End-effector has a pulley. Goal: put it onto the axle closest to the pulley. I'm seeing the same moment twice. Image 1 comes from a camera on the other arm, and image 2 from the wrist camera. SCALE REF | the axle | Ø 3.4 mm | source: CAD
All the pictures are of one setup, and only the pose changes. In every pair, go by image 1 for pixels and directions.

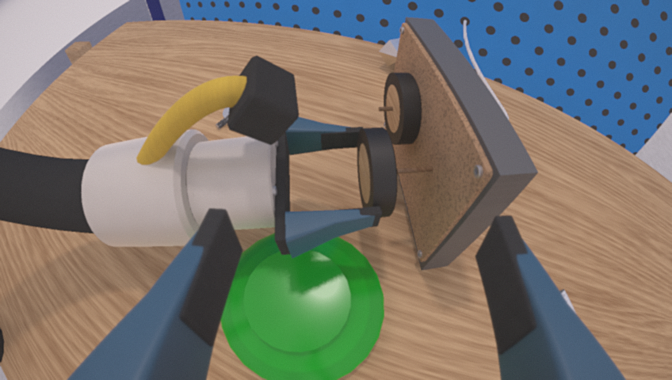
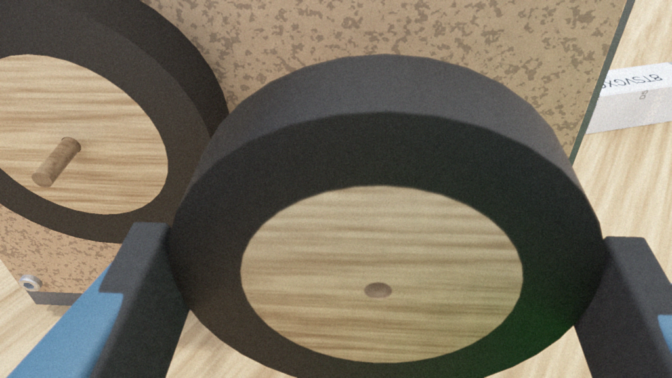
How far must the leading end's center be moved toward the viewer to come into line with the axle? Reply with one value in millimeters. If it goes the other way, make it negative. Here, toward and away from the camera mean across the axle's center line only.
0.0
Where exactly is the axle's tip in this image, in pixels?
(397, 171)

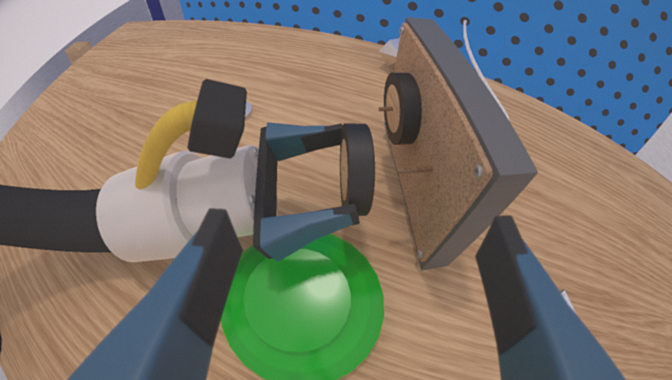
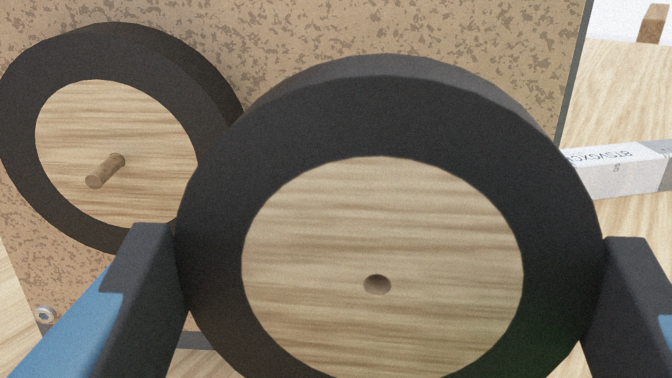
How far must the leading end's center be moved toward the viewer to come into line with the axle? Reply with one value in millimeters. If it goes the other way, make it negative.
-2.9
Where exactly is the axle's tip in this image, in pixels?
(397, 171)
